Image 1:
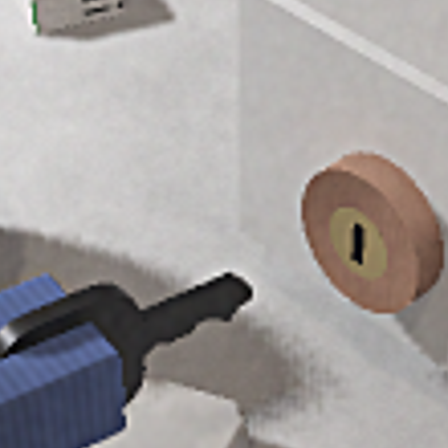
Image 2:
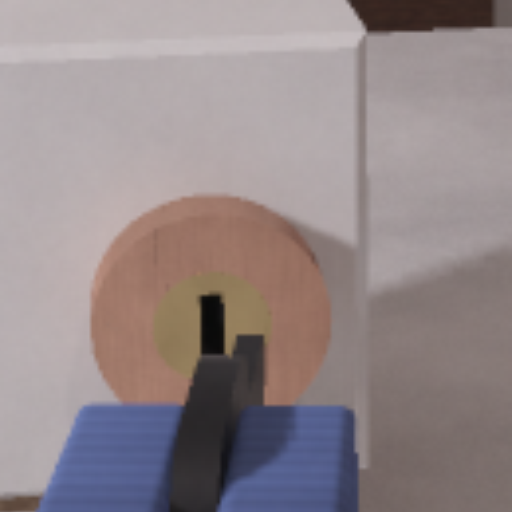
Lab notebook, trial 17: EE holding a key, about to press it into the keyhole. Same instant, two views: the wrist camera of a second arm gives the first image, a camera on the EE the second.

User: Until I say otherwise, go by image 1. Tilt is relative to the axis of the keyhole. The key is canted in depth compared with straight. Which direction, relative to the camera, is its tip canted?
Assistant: Toward the camera
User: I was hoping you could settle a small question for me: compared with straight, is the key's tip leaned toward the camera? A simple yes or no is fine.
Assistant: Yes
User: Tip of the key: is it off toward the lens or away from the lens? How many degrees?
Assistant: Toward the lens, 6°
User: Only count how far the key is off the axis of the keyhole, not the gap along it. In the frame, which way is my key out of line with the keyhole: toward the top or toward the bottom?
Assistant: top
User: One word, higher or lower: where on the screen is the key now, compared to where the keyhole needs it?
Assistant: higher
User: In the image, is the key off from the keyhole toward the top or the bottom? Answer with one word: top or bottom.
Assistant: top
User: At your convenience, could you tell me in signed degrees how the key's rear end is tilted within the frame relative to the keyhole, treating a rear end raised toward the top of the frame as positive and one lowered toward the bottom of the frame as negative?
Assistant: +9°
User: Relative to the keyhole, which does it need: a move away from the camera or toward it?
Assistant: away
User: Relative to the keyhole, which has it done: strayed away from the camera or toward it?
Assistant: toward
